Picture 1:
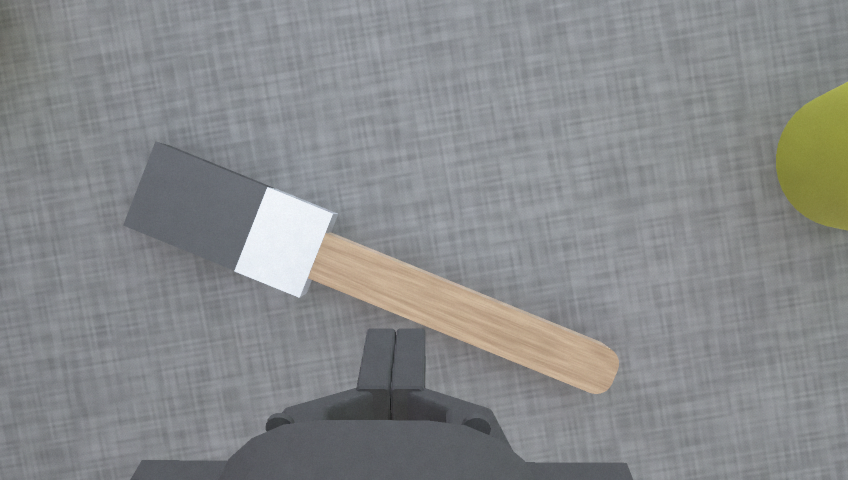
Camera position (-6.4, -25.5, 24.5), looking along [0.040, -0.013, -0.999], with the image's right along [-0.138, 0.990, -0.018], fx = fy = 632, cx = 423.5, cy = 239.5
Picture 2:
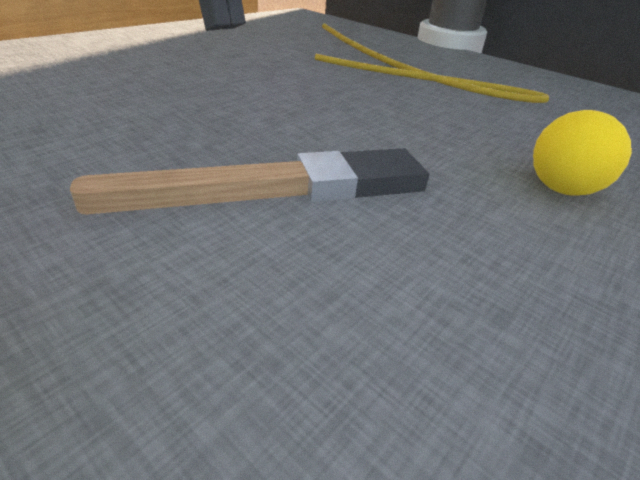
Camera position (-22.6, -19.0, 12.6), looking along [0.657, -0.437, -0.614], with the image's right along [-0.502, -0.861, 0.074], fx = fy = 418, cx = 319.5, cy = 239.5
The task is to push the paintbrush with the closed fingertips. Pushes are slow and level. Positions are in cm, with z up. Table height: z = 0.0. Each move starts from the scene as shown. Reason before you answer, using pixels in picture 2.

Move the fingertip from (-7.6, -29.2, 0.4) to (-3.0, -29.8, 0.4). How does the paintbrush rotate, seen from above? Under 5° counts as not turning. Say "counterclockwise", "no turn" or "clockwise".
Center of mass: (286, 178)
Path: (326, 211) to (294, 170)
Looking along the push, its line passes 0.9 cm right of the center of mass.
Pushing on the right turns it counterclockwise.
Answer: counterclockwise

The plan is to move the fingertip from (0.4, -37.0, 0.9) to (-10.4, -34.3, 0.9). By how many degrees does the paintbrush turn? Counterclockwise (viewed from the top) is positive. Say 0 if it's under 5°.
Center of mass: (286, 178)
Path: (362, 124) to (437, 210)
Looking along the push, its line passes 7.0 cm left of the center of mass.
Pushing on the left turns it clockwise.
Answer: -34

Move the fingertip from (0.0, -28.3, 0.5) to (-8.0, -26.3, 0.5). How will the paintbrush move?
Center of mass: (286, 178)
Path: (252, 151) to (278, 228)
Looking along the push, its line passes 1.4 cm right of the center of mass.
Pushing on the right turns it counterclockwise.
Answer: It slides, and turns counterclockwise by about 35° (seen from above).

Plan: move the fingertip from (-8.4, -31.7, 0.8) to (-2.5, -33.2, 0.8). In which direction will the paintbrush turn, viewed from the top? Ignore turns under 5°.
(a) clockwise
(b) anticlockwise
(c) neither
Center of mass: (286, 178)
Path: (375, 202) to (339, 150)
Looking along the push, its line passes 4.0 cm right of the center of mass.
Pushing on the right turns it counterclockwise.
Answer: b

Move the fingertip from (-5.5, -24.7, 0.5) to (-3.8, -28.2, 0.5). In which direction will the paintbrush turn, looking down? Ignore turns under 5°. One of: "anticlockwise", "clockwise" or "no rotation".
Center of mass: (286, 178)
Path: (228, 209) to (276, 179)
Looking along the push, its line passes 0.5 cm left of the center of mass.
Pushing on the left turns it clockwise.
Answer: clockwise

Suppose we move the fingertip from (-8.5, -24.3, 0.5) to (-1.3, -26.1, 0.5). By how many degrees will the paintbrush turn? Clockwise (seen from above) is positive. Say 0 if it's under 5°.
Center of mass: (286, 178)
Path: (243, 245) to (225, 167)
Looking along the push, its line passes 3.2 cm left of the center of mass.
Pushing on the left turns it clockwise.
Answer: 26
